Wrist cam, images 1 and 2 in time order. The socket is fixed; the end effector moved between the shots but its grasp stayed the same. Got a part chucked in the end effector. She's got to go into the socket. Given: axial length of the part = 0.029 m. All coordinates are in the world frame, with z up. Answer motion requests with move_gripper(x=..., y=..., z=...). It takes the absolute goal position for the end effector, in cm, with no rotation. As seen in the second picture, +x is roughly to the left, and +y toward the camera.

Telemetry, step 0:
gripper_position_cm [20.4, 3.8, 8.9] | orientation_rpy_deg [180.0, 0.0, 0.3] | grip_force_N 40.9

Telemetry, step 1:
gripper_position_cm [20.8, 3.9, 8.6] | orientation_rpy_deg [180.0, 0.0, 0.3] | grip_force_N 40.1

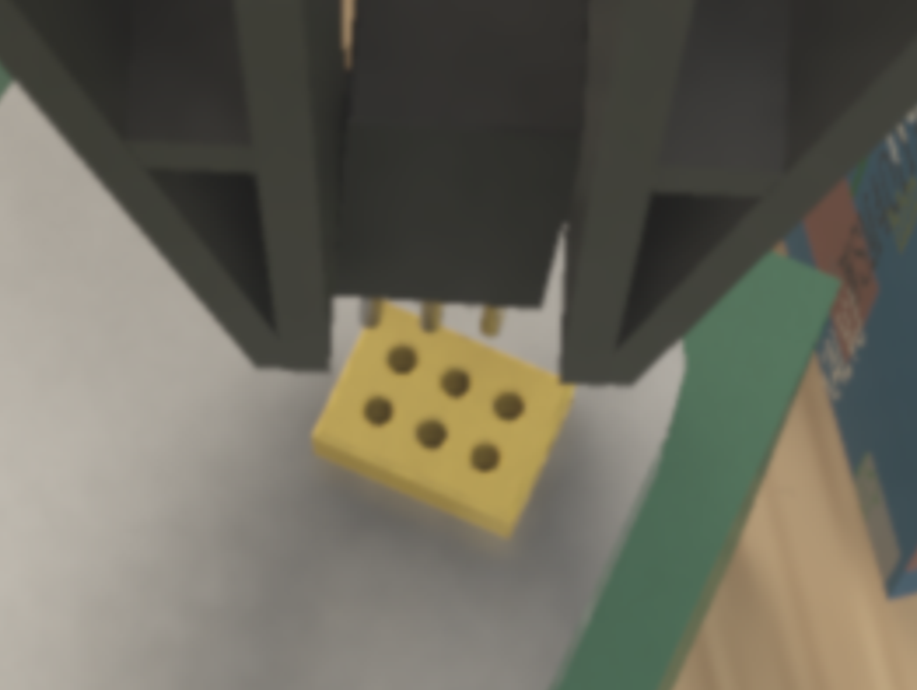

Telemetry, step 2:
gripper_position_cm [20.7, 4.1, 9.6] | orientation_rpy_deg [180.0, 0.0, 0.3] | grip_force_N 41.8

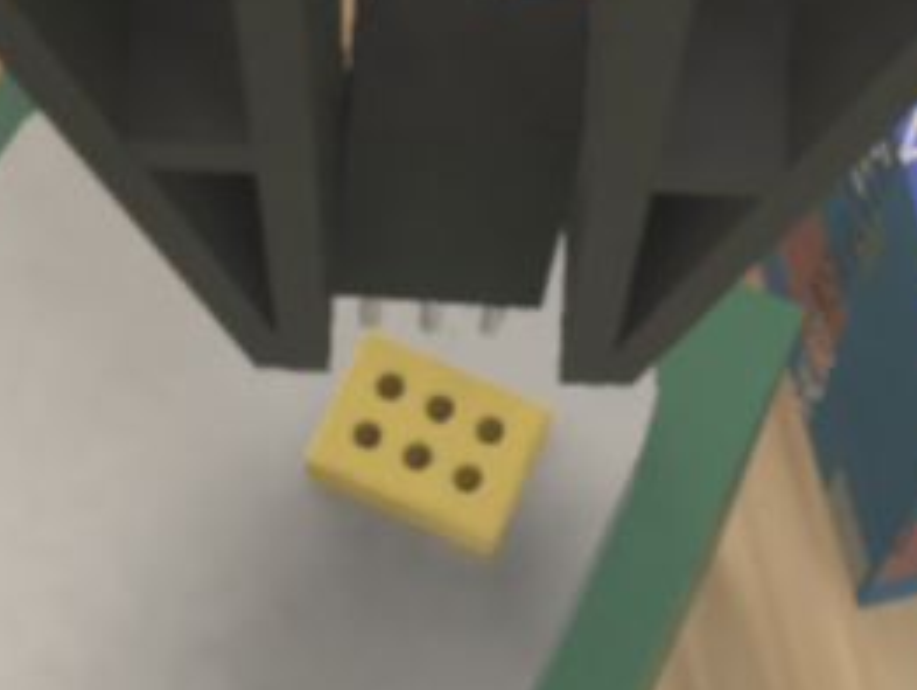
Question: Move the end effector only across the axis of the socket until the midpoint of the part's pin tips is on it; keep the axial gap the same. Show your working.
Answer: Now at [20.7, 4.1, 9.6]
Move by [0.0, 0.2, 0.0]
x: 20.7 + 0.0 = 20.7
y: 4.1 + 0.2 = 4.3
z: 9.6 + 0.0 = 9.6
Answer: move_gripper(x=20.7, y=4.3, z=9.6)

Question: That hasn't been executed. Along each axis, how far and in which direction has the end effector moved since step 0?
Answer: [0.3, 0.3, 0.7]

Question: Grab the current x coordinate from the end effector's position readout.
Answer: 20.7
